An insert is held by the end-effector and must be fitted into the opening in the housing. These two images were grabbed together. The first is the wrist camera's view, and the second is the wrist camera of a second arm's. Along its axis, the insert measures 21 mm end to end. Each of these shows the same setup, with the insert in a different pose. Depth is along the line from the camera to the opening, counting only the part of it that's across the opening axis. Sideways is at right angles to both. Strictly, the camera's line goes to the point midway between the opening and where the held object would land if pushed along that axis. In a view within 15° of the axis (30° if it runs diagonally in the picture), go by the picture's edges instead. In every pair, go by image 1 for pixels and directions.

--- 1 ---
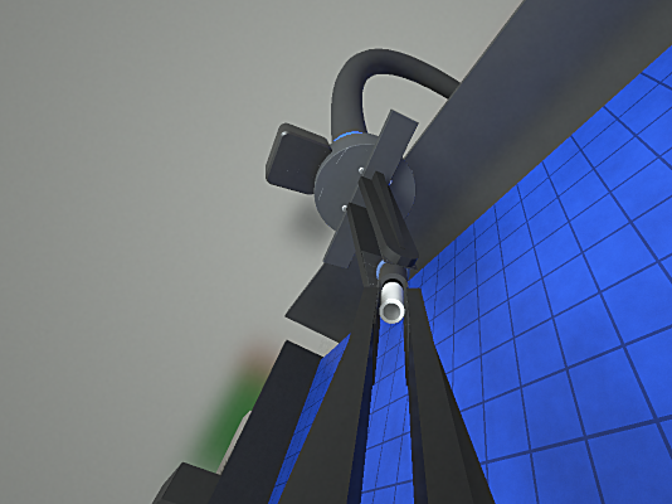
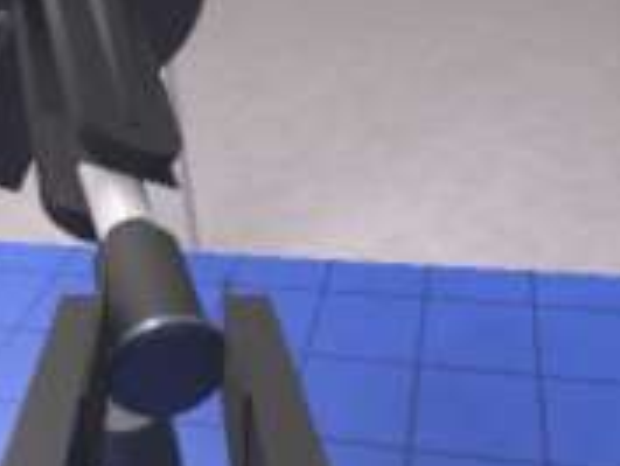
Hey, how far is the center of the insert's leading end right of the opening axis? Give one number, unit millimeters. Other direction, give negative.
0
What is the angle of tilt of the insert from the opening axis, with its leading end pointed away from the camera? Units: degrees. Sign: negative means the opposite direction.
3
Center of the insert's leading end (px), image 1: (392, 292)
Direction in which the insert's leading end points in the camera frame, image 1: [-0.01, -0.07, 1.00]

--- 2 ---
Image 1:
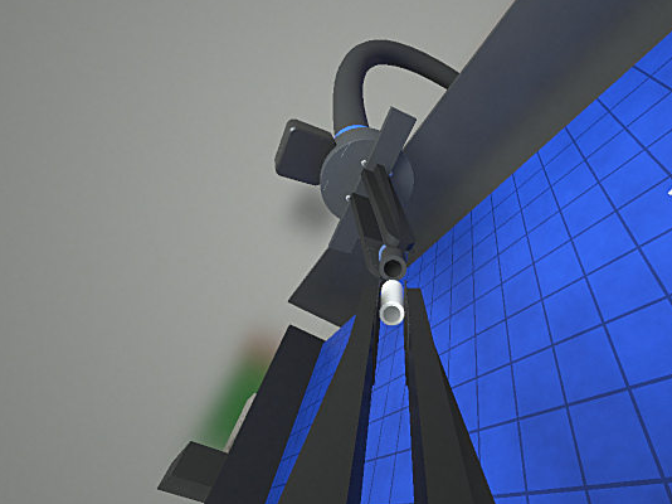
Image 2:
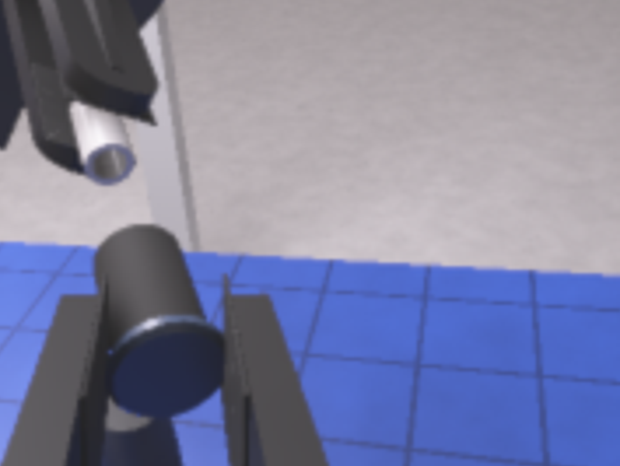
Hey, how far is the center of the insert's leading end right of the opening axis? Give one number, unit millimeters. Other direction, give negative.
0
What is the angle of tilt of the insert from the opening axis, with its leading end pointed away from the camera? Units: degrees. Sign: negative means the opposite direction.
0
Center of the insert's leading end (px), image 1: (392, 290)
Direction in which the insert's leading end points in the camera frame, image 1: [-0.01, -0.16, 0.99]

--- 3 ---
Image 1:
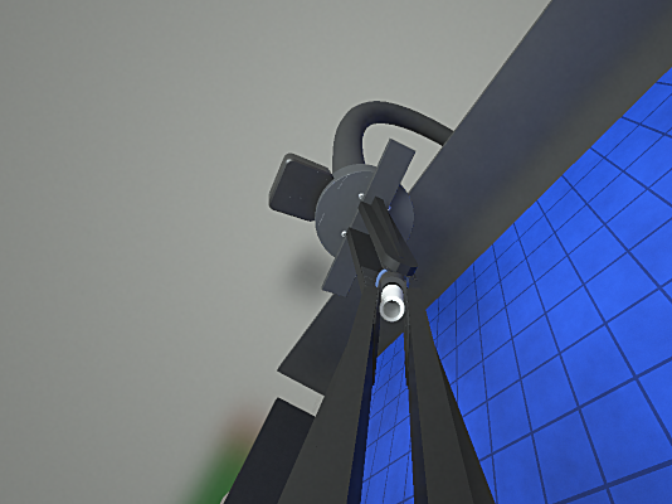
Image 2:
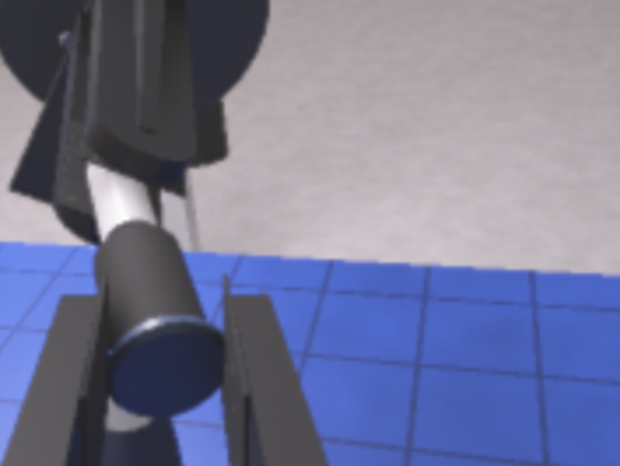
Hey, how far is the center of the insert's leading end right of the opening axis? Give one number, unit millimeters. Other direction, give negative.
0
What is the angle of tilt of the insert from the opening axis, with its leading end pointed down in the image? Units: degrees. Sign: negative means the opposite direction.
-1
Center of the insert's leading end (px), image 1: (392, 295)
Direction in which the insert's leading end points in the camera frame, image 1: [-0.01, 0.03, 1.00]

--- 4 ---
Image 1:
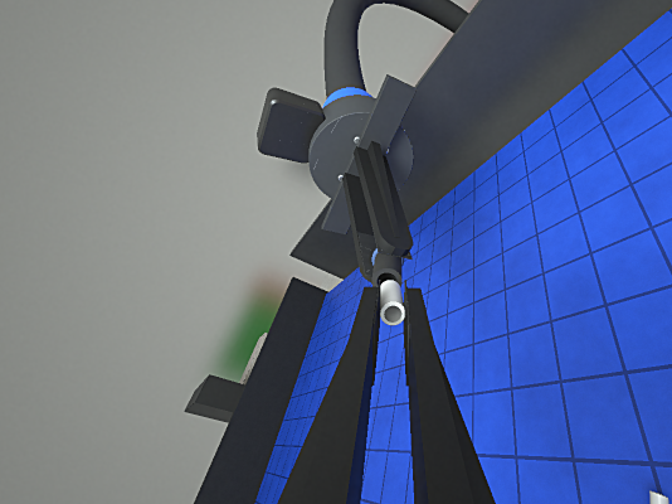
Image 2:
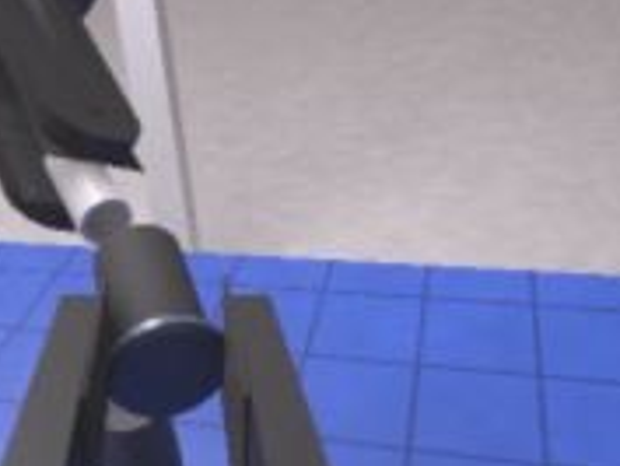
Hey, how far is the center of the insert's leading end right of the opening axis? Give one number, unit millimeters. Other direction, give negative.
2
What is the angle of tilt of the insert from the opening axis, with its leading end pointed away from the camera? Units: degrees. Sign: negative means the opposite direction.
10
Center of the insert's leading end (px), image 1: (390, 290)
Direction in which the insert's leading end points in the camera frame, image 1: [-0.08, -0.16, 0.98]

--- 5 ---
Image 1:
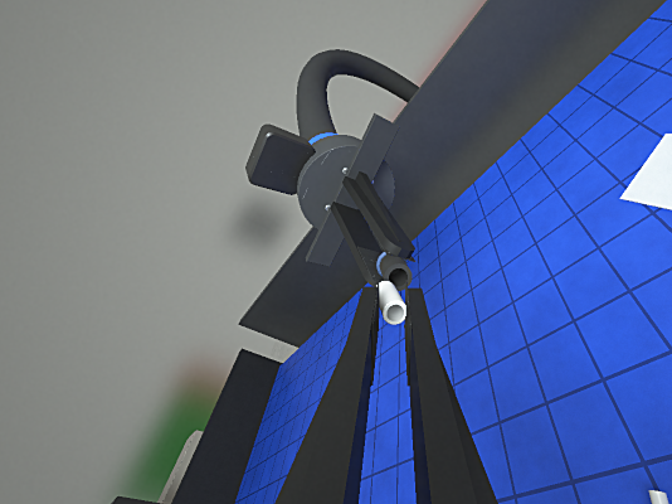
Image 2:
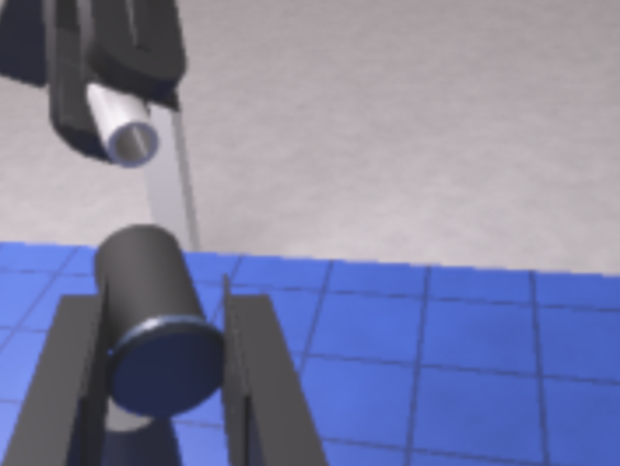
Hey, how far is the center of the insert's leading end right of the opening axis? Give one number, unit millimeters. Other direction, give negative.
-8
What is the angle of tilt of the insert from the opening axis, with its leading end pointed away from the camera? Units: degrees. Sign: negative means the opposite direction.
-1
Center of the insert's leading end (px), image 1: (385, 291)
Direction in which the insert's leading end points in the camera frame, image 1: [-0.22, -0.12, 0.97]

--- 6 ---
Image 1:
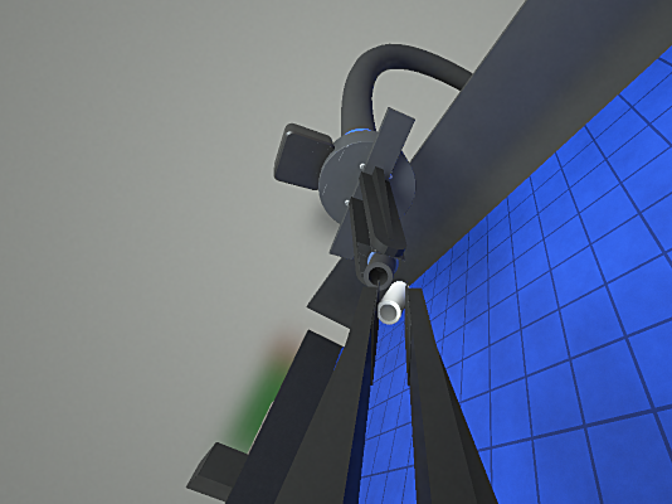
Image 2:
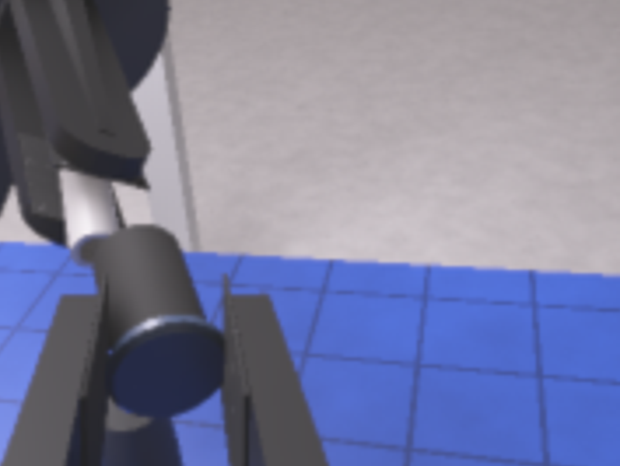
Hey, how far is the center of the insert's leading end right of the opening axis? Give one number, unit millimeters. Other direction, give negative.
11
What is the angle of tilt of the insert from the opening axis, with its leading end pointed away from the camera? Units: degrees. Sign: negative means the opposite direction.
0
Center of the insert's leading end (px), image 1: (400, 291)
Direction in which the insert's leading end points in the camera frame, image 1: [0.20, -0.11, 0.97]
